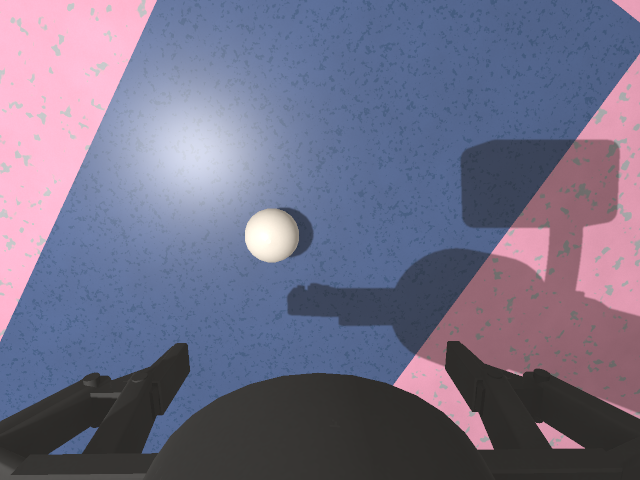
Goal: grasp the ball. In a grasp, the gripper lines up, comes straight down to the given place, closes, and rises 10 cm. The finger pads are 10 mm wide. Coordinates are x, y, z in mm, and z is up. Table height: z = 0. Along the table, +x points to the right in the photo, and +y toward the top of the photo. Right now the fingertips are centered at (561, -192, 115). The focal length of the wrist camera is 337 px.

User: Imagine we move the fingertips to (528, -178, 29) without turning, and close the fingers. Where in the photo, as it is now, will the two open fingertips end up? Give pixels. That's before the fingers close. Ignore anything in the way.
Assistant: (184, 262) and (343, 261)

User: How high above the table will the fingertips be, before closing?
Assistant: 29 mm

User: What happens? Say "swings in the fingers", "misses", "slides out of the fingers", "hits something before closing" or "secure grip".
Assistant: slides out of the fingers
